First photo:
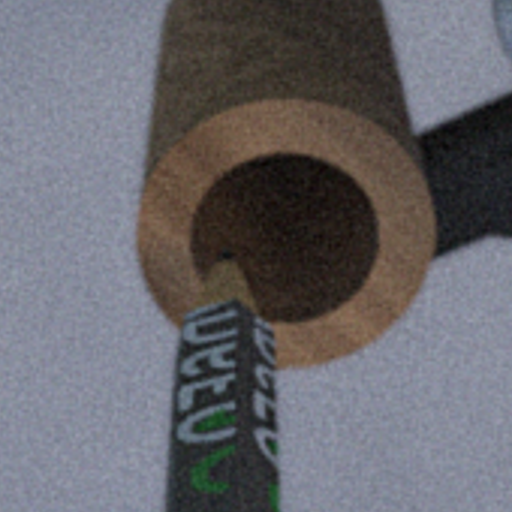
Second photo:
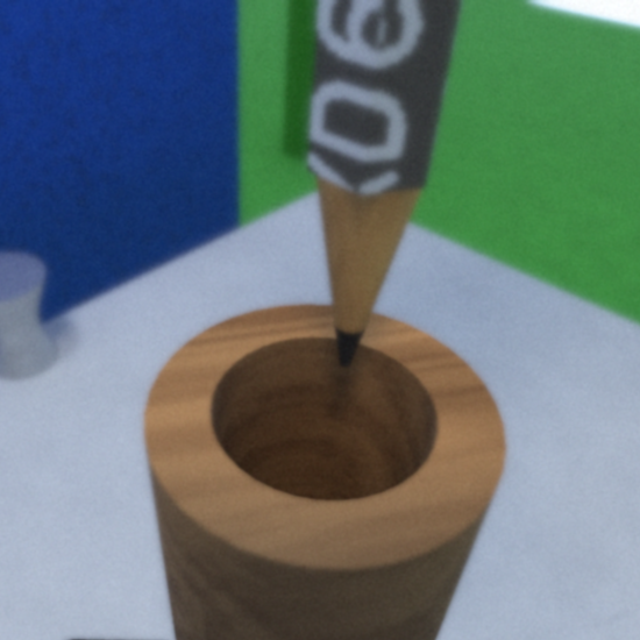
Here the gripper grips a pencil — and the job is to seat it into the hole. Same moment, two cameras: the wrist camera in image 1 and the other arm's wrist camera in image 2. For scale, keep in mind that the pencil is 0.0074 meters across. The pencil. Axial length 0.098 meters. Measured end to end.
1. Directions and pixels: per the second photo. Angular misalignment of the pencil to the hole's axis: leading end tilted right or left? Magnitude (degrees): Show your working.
Leading end at (345, 363)
20 mm back along its center line: (383, 67)
If it were straight, that would be at (383, 68)
The difference has a component of 0.2 px right
At about 19.77 px/mm, that's 0.2 / 19.77 = 0.0 mm
Its tail end leans asin(0.0 / 20) = 0° that way
Answer: 0°

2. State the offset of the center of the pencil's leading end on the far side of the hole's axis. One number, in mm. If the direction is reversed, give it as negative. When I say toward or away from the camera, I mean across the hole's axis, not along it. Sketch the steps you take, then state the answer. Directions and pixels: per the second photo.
The second photo: leading end at (345, 363), hole at (323, 407)
The first photo: leading end at (225, 251), hole at (284, 240)
Let g be the gap along the axis, d the offset away from the second photo's camera, and s the offset to the right in the second photo
s ≈ 1.1 mm
In the second photo it looks 3.3 mm out along the axis: 0.71 g + 0.7 d - 0.01 s = 3.3
In the first photo it looks -4.6 mm across the axis (right is positive): -0.94 d - 0.35 s = -4.6
Solving: g = 0.2 mm, d = 4.5 mm
Answer: 4.5

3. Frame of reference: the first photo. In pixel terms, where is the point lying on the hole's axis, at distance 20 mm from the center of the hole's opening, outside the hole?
(291, 368)

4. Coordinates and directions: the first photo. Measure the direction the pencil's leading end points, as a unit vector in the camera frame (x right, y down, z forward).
[0.05, -0.51, 0.86]

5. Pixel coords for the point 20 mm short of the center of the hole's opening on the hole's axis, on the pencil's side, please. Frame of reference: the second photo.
(357, 98)

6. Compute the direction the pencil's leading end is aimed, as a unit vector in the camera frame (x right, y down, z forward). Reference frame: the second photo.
[-0.03, 0.77, 0.64]

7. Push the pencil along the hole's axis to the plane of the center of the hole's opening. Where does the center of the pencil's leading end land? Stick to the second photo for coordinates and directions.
(344, 365)

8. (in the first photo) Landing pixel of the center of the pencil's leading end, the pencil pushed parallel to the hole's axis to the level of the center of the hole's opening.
(226, 251)

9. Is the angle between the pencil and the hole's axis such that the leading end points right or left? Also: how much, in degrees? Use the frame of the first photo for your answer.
0°
